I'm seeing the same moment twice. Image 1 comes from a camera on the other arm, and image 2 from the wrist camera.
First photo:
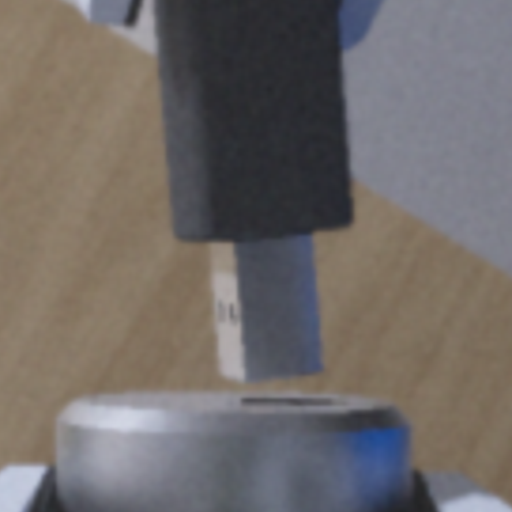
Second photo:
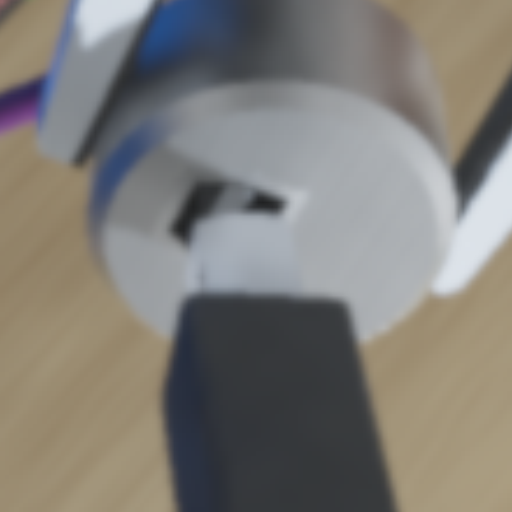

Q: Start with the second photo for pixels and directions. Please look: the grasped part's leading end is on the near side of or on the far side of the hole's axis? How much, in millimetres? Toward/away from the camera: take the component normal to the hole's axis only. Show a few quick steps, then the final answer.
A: The second photo: leading end at (234, 250), hole at (225, 221)
The first photo: leading end at (273, 375), hole at (286, 402)
Let g be the gap along the axis, d the offset away from the second photo's camera, and s the offset to the right in the second photo
s ≈ 0.7 mm
In the second photo it looks 2.3 mm out along the axis: 0.66 g + 0.75 d = 2.3
In the first photo it looks 2.3 mm out along the axis: 1.0 g + 0.06 d - 0.03 s = 2.3
Solving: g = 2.3 mm, d = 1.1 mm
Answer: Far side, 1.1 mm
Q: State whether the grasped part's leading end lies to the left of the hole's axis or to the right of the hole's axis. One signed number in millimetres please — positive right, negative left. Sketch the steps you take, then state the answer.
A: Leading end at (234, 250), hole at (225, 221)
Gap along the axis ≈ 2.3 mm
Pushed straight in, it lands at (233, 231)
Its miss has a component of 8.6 px right
Scale that way ≈ 12.23 px/mm
Offset = 8.6 / 12.23 = 0.7 mm
Answer: 0.7
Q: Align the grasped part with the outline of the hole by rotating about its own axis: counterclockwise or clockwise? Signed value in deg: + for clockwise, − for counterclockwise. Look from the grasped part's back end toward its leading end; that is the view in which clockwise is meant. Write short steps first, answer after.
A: Across its leading end, its midline runs from (190, 247) to (277, 252)
Matched to the hole, that would run from (193, 239) to (274, 260)
So it's rolled about 15° counterclockwise
Answer: 15
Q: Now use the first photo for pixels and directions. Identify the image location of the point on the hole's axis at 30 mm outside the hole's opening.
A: (290, 47)
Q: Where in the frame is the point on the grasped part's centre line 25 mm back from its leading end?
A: (249, 80)
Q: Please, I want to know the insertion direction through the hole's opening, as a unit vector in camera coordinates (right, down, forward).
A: [-0.01, 1.00, 0.06]
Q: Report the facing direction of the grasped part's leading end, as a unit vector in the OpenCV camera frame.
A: [0.09, 0.99, 0.13]
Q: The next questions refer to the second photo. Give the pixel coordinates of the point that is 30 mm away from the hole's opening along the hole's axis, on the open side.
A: (227, 498)
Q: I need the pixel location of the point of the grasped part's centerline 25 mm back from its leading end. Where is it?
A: (275, 474)
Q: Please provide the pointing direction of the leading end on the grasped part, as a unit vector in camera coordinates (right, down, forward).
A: [-0.11, -0.72, 0.68]
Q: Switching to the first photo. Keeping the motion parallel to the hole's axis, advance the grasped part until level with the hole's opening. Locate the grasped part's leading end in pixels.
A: (273, 401)
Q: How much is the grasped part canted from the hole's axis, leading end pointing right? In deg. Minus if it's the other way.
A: 5
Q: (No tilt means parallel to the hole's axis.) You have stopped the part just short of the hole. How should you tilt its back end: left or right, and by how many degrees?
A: Right, 5°
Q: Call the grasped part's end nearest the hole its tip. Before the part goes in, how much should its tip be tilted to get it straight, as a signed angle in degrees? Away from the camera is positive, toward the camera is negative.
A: -4°
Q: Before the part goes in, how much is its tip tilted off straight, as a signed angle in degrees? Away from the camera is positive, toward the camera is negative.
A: +4°
